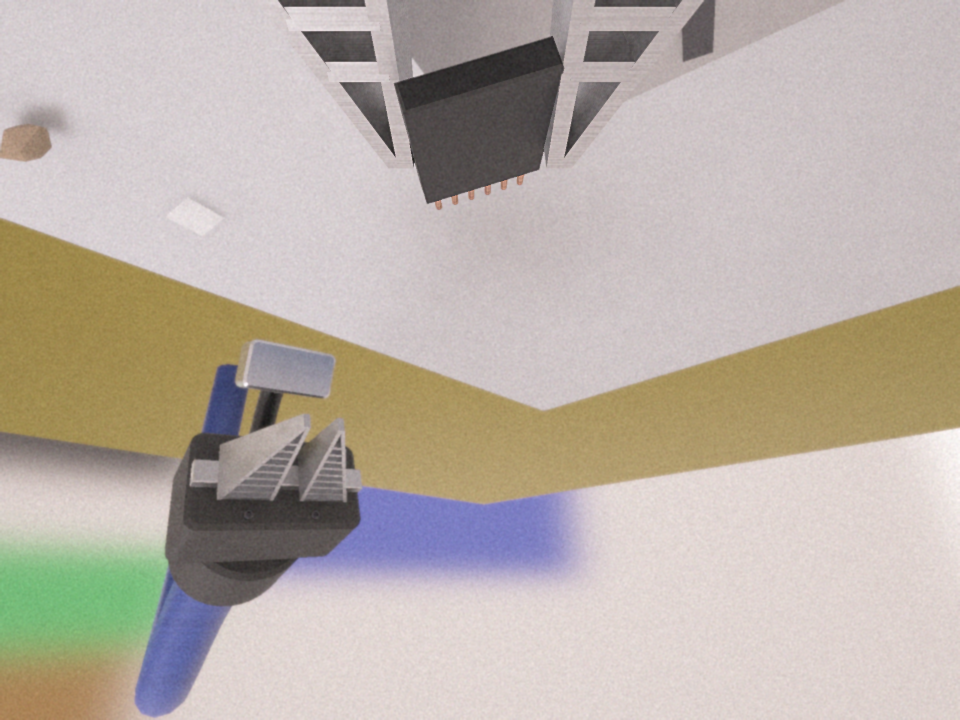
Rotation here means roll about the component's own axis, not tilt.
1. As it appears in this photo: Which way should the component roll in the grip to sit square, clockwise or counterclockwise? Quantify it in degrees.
clockwise, 18 degrees
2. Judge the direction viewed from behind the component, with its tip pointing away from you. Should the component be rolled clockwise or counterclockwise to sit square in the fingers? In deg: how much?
clockwise, 18 degrees
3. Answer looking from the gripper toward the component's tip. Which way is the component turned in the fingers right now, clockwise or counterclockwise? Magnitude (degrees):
counterclockwise, 18 degrees
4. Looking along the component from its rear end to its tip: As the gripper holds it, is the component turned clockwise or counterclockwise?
counterclockwise
